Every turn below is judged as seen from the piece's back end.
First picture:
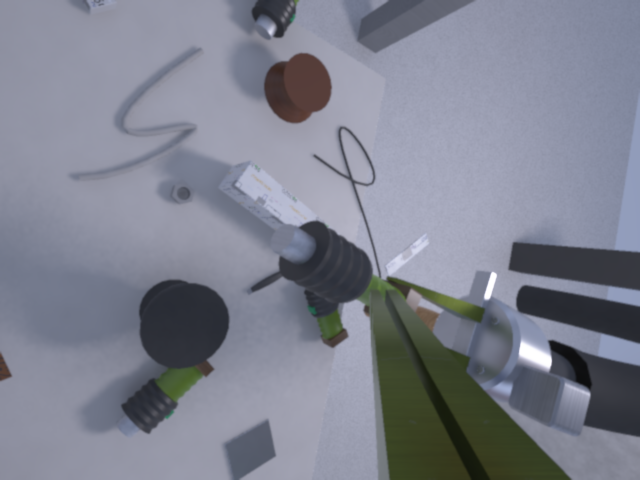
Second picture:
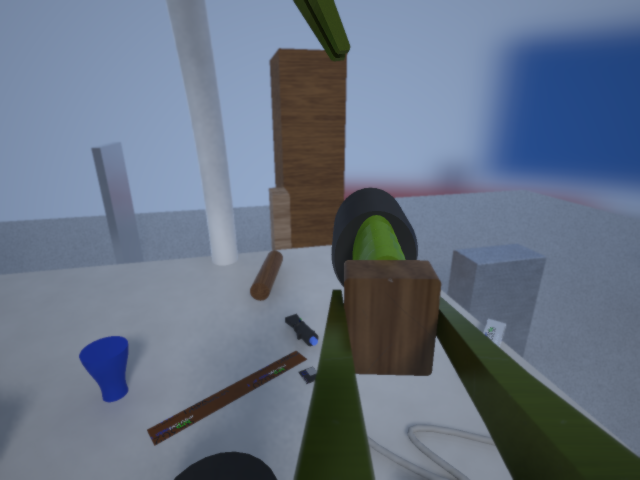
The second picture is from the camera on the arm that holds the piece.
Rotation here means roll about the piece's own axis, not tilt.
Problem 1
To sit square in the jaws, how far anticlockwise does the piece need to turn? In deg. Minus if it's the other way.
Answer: -1
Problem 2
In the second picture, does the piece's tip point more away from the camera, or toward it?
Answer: away
